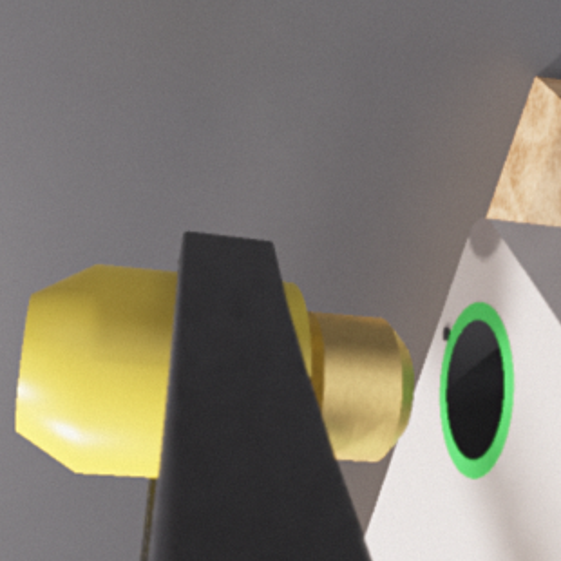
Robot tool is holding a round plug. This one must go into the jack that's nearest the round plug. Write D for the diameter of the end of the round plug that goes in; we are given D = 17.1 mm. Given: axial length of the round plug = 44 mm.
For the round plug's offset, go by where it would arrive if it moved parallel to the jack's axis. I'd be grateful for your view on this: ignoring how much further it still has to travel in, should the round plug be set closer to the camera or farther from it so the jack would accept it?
farther

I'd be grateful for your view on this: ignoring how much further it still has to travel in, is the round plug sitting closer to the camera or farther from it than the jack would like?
closer

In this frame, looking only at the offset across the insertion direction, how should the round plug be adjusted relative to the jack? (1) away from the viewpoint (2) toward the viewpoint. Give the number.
1

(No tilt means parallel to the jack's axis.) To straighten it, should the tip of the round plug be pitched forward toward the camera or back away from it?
The tip should be pitched forward toward the camera.

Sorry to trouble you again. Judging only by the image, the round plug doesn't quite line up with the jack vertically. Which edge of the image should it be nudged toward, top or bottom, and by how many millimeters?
Top, 1 mm

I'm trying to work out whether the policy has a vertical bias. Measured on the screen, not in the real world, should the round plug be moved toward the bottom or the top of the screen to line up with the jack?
Top

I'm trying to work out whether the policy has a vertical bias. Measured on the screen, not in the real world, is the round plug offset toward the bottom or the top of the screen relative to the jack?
Bottom
